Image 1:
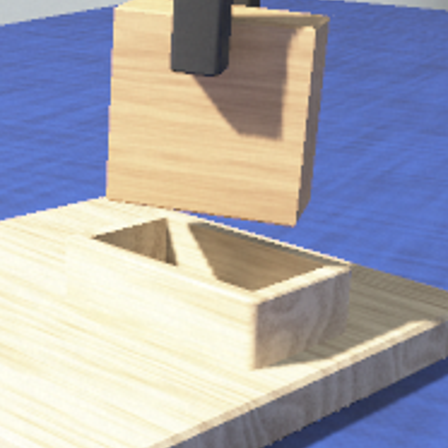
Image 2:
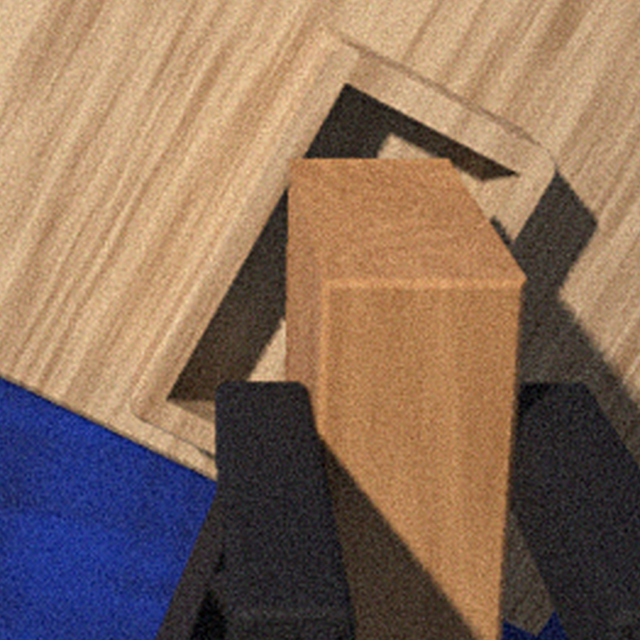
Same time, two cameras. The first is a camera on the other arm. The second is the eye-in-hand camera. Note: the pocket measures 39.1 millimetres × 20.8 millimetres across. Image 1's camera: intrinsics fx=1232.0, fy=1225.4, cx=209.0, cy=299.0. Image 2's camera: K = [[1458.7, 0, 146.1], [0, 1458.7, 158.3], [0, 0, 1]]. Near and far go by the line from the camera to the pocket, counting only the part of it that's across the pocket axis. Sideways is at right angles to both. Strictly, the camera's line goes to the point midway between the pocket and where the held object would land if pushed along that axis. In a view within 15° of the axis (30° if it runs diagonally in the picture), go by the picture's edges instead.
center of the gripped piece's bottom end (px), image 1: (209, 202)
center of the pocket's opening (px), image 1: (206, 251)
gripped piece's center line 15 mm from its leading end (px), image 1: (215, 119)
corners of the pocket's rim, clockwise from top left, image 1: (87, 237), (167, 216), (329, 265), (252, 292)
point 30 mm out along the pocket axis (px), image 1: (213, 83)
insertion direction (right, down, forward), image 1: [-0.04, 0.94, 0.34]
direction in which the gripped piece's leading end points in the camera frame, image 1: [-0.07, 0.93, 0.37]
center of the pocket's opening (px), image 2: (339, 289)
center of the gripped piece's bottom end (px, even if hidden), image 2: (361, 318)
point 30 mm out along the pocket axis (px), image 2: (386, 405)
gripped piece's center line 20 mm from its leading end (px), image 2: (390, 406)
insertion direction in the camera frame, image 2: [0.00, -0.24, 0.97]
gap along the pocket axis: 8.7 mm
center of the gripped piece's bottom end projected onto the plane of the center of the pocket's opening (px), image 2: (349, 289)
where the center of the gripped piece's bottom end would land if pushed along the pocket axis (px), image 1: (207, 249)
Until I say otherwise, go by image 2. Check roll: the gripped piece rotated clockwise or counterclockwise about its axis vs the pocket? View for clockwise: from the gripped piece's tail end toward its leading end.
counterclockwise
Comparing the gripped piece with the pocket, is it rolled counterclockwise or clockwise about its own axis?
counterclockwise
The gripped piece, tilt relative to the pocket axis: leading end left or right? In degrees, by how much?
2 deg right
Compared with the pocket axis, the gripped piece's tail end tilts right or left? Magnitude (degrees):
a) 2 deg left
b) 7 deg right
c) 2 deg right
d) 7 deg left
a
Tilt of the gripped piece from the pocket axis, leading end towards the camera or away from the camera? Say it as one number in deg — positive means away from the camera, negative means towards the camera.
-1
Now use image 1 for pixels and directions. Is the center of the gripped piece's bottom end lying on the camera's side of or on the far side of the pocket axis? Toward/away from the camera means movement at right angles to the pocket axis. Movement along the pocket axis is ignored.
far side
